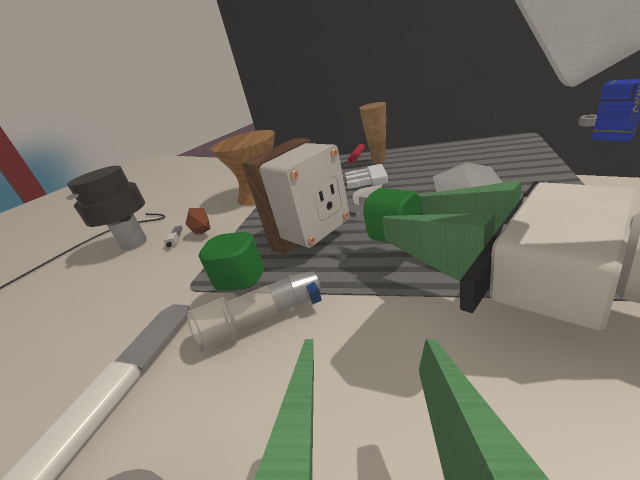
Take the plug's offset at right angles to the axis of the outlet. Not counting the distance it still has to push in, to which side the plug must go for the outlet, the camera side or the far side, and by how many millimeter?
To the camera side, 7.1 mm.

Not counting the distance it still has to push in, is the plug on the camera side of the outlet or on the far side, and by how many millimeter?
On the far side, 7.1 mm.

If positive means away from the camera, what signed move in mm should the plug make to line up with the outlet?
-7.1 mm

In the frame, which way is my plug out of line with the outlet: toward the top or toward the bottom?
bottom

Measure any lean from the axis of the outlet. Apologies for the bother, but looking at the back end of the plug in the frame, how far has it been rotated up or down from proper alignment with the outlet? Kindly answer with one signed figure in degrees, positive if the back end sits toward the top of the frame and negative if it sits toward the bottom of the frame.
+3°

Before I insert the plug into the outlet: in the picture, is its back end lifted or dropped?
Lifted
